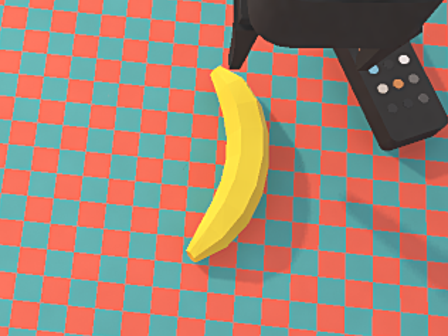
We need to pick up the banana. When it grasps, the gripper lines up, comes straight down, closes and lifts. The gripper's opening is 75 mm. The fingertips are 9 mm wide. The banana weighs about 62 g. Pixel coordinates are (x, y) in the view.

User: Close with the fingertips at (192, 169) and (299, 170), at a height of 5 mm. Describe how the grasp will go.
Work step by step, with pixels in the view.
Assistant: Way in: clear.
The fingers overlap it by 21 mm from their tips.
Width at the pads: 31 mm
Once gripped, the pads press on it about 5° from head-on.
Weight: about 62 g
Center of mass: (237, 161), 7 mm horizontally from the middle of where it's gripped
The pads can hold that.
Answer: It's held firmly, and lifts cleanly.
